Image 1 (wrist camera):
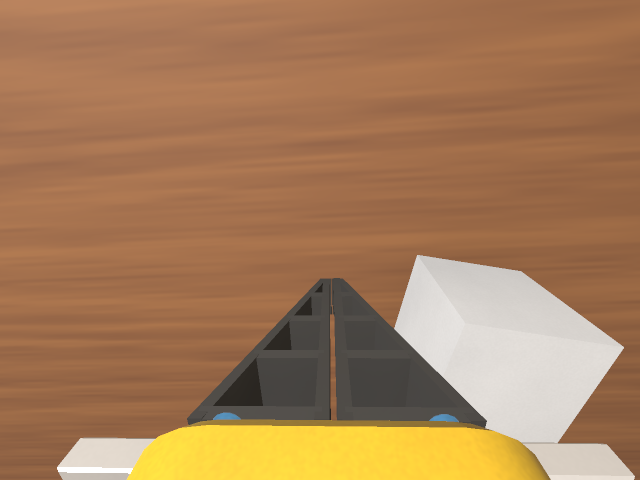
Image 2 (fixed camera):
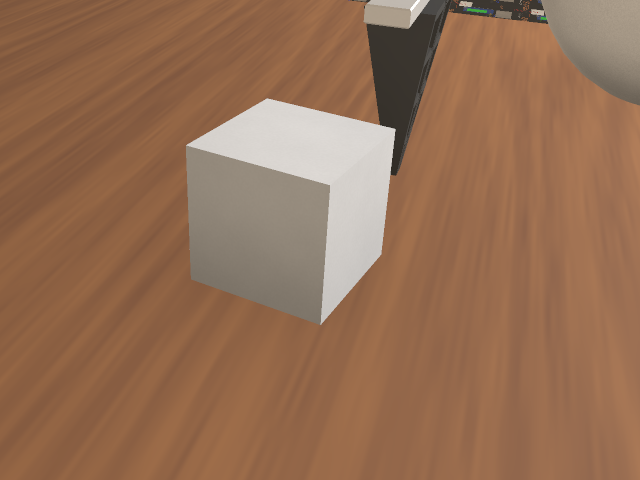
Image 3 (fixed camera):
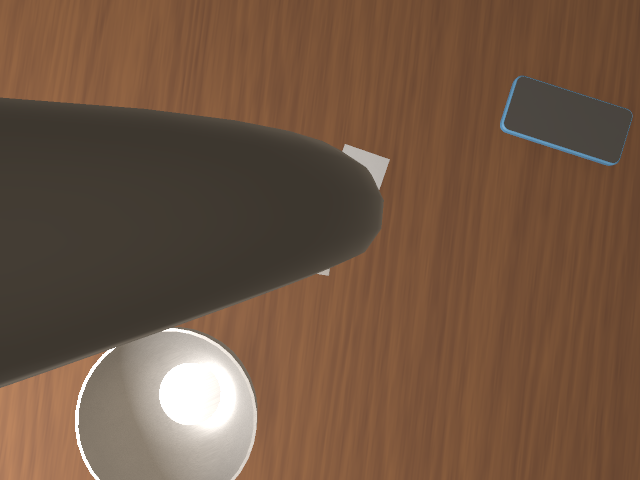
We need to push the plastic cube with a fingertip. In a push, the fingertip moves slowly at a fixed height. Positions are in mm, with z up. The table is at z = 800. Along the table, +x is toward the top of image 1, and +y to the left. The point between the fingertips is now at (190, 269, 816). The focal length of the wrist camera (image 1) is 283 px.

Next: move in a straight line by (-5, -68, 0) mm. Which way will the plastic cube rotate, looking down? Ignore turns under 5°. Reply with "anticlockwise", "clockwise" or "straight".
clockwise
